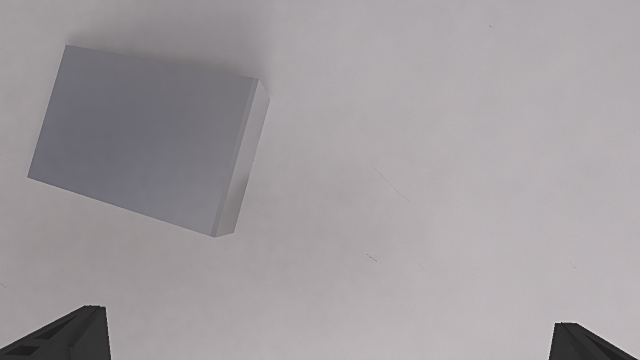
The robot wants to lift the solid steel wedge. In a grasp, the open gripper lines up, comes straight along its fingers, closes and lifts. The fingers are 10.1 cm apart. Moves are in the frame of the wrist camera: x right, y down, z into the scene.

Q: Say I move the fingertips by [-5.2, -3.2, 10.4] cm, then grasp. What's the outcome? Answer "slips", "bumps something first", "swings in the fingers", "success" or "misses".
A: bumps something first

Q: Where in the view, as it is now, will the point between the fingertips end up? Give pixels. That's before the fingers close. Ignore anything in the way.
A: [201, 193]
